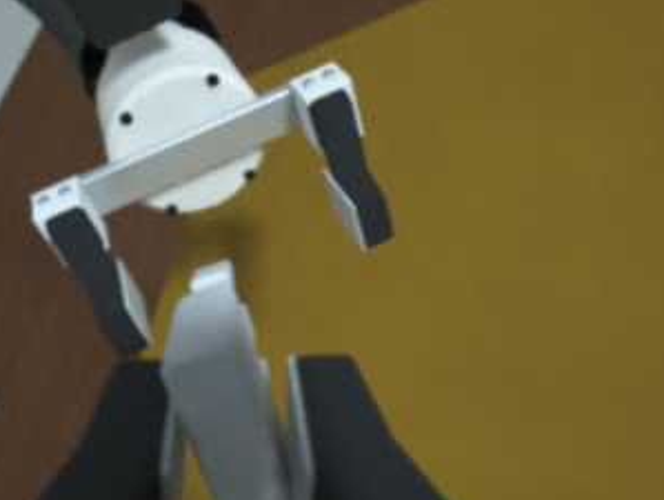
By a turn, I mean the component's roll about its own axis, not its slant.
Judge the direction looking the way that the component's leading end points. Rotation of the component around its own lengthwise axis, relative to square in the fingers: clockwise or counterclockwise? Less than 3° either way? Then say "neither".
counterclockwise
